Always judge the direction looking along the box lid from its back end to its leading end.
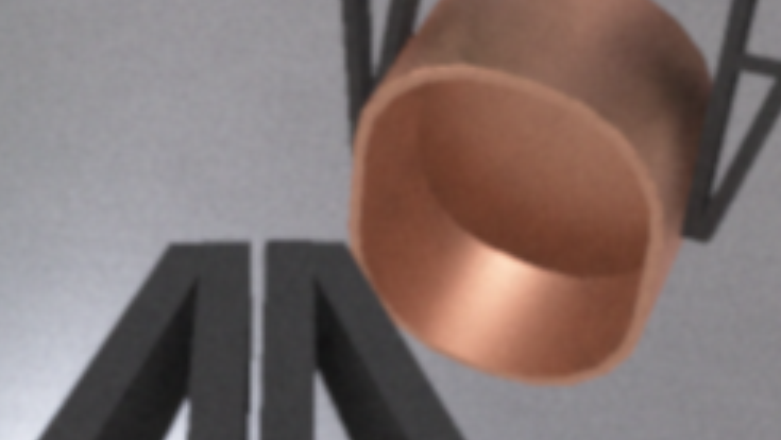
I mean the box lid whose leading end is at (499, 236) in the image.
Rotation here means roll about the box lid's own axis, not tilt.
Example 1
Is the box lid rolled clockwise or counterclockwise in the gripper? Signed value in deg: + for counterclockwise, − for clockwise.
5
